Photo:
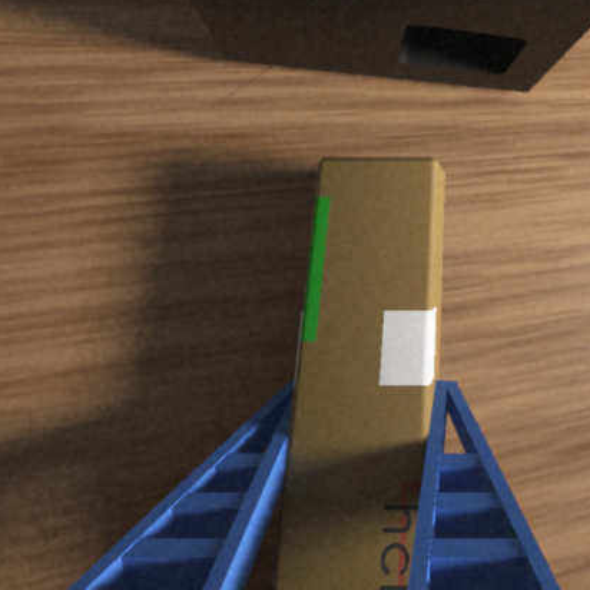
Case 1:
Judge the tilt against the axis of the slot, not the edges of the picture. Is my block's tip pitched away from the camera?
No.
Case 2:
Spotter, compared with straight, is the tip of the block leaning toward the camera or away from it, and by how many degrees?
Toward the camera, 3°
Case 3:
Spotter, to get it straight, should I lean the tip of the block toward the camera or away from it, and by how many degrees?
Away from the camera, 3°
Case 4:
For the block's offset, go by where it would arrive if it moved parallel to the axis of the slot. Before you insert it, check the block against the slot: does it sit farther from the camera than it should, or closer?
Farther
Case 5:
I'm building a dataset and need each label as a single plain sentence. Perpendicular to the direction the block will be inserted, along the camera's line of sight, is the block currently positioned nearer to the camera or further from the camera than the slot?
It is positioned further from the camera.
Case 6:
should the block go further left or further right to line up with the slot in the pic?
further right
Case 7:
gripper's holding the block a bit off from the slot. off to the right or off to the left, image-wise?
to the left
